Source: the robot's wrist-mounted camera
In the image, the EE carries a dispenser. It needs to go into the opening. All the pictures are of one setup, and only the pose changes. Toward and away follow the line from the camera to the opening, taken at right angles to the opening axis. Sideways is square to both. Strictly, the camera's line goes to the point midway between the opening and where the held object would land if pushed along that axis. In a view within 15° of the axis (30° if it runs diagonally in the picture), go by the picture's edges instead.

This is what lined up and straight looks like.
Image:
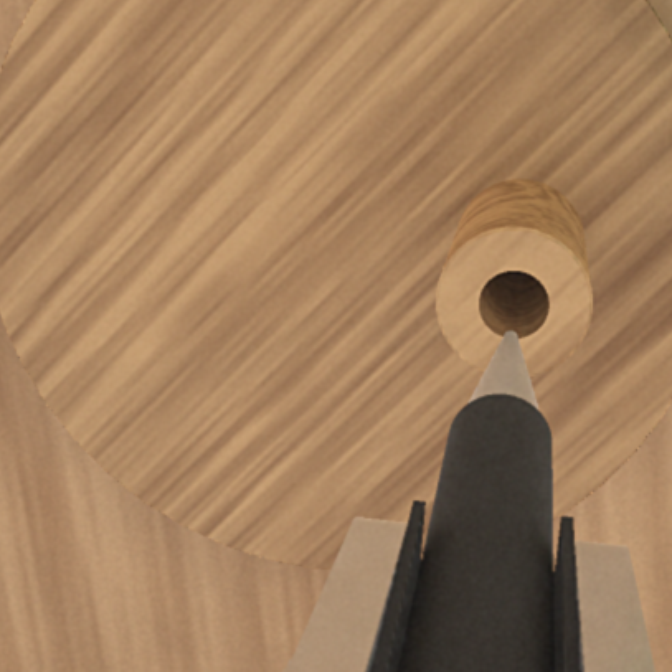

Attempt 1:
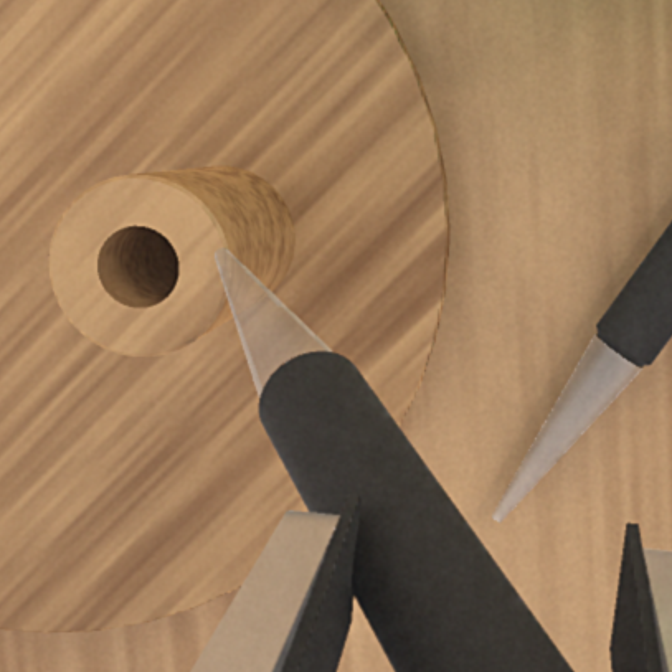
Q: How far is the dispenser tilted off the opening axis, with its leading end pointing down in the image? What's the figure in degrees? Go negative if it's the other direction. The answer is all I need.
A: -27.2

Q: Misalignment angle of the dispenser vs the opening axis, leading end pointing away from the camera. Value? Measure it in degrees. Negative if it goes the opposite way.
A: 21.8
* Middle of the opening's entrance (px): (138, 267)

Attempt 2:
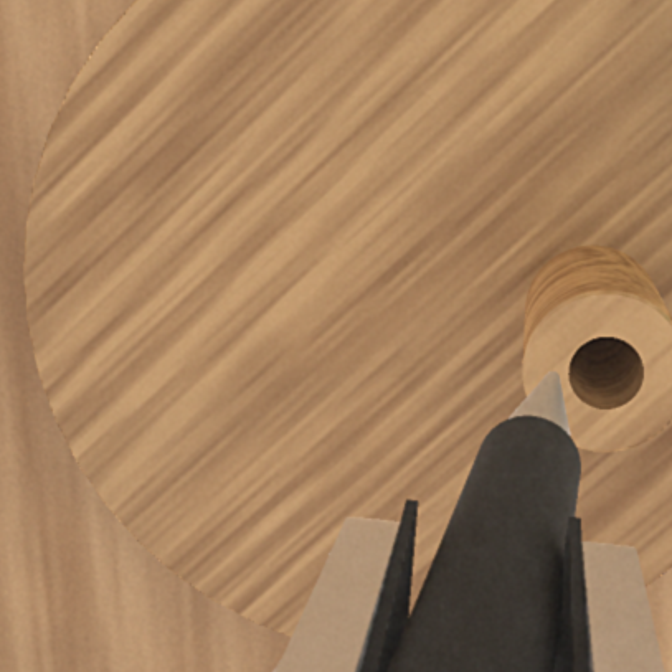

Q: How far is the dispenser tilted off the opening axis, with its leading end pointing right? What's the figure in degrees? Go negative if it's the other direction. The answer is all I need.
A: 4.7

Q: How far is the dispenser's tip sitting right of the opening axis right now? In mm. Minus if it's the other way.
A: -6.1

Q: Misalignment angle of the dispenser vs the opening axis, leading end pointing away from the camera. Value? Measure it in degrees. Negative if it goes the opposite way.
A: 1.3
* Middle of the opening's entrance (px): (606, 373)

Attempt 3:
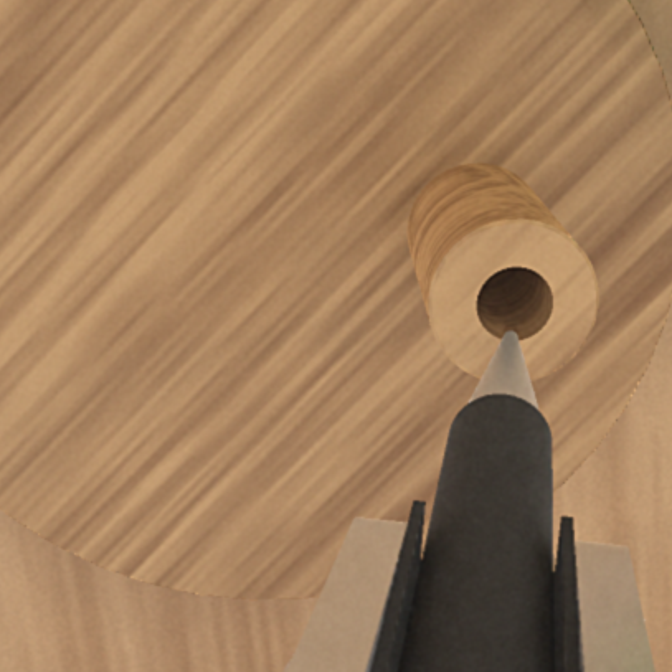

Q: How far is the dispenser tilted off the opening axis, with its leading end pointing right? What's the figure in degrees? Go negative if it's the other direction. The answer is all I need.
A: 9.0

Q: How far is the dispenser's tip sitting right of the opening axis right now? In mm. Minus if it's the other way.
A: -2.1

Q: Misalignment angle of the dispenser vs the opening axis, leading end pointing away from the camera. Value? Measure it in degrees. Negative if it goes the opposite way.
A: 6.0
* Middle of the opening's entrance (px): (514, 304)

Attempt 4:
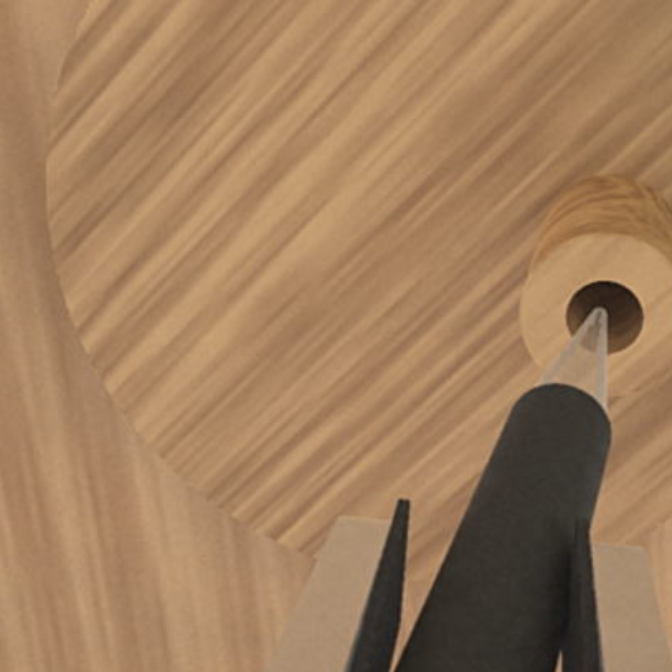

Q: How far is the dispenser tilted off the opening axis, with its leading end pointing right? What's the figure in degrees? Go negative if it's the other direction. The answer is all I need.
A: 4.9

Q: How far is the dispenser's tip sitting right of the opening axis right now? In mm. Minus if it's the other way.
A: -0.6

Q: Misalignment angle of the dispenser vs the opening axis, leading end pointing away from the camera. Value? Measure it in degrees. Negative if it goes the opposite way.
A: -2.2
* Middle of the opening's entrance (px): (604, 317)

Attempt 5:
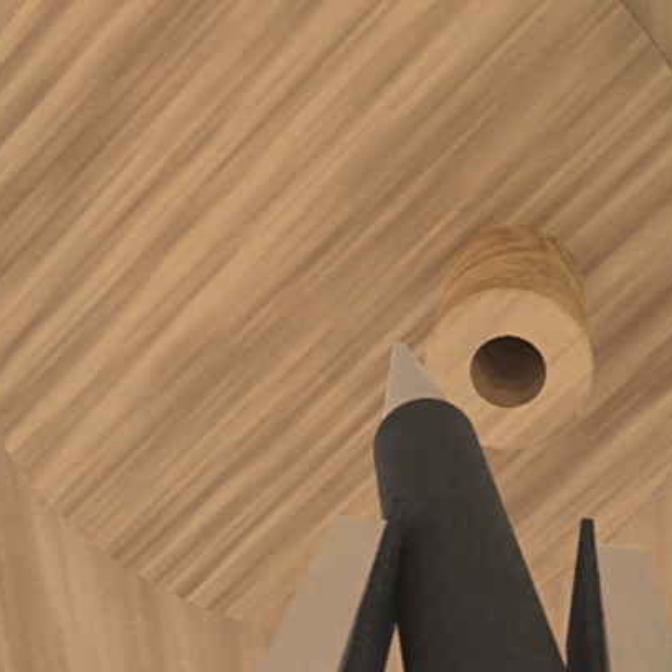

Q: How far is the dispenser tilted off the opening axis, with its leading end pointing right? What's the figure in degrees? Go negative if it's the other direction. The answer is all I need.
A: -10.8

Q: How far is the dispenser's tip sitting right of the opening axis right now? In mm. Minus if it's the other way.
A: -12.4

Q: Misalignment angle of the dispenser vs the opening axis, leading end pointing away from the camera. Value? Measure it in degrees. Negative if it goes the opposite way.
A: 4.0
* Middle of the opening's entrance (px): (508, 372)

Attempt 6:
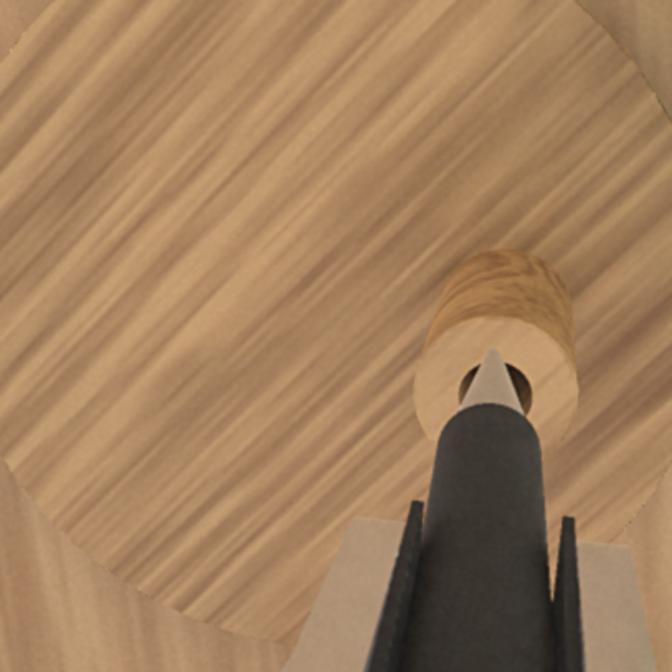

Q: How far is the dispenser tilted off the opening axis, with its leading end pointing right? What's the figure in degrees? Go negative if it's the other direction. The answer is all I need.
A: -1.5

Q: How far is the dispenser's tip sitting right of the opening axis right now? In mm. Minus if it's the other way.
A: -0.8

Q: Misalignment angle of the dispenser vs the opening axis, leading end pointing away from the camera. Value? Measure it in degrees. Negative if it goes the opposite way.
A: 2.5
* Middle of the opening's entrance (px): (495, 396)

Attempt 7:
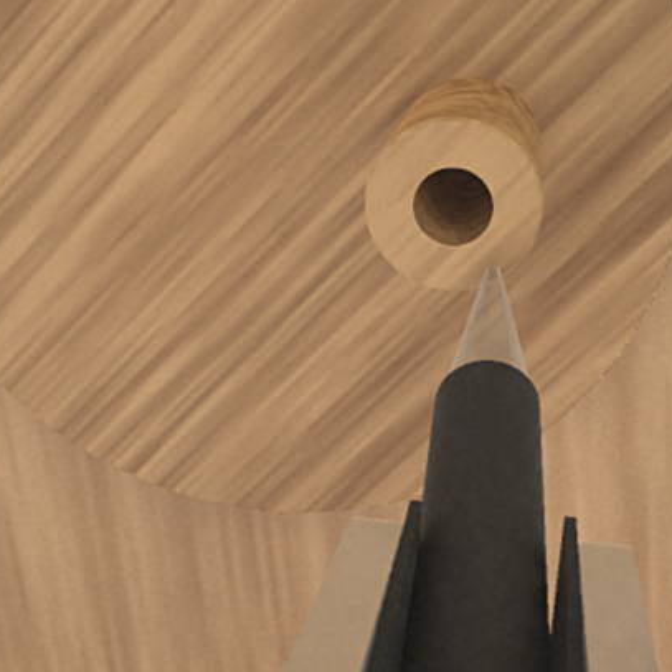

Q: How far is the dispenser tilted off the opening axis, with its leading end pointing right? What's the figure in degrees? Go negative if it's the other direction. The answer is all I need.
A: -2.4

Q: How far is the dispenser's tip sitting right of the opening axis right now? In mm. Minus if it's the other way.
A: 5.6

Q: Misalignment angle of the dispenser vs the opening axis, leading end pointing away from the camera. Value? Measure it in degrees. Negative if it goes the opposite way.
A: -5.8
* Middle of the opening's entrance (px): (453, 206)
